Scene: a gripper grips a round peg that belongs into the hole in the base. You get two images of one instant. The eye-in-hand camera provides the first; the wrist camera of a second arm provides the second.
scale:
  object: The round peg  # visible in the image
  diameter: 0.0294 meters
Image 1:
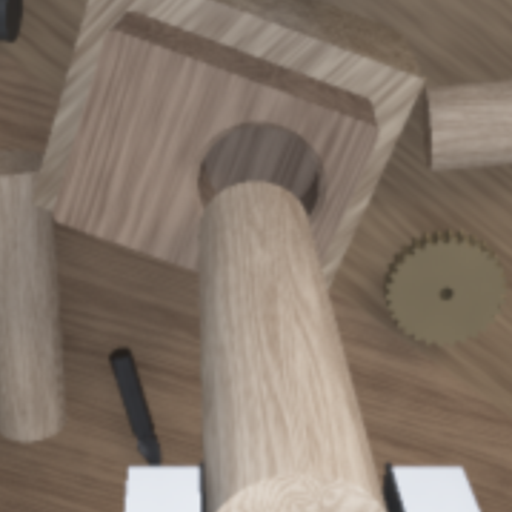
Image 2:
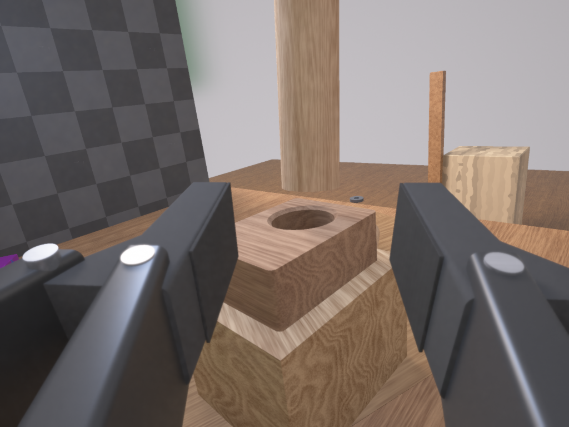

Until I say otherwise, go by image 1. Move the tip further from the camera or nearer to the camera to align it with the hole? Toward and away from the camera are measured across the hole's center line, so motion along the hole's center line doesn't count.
nearer

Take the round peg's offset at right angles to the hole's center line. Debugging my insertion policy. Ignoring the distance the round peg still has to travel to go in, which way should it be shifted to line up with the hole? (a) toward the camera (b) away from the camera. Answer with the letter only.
a

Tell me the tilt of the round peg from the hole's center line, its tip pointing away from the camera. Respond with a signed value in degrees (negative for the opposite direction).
-1

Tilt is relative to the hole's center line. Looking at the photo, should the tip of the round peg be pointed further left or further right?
It should be pointed further right.

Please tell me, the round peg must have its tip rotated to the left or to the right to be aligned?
To the right.
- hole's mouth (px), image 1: (258, 188)
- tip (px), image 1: (253, 233)
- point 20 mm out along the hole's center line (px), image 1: (254, 215)
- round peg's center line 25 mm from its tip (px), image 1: (260, 277)
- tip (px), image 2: (310, 186)
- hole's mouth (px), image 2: (302, 216)
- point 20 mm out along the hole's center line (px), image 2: (298, 180)
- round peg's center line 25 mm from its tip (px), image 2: (309, 136)
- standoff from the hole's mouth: 16.7 mm
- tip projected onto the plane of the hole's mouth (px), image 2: (313, 217)
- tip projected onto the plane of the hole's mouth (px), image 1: (256, 209)
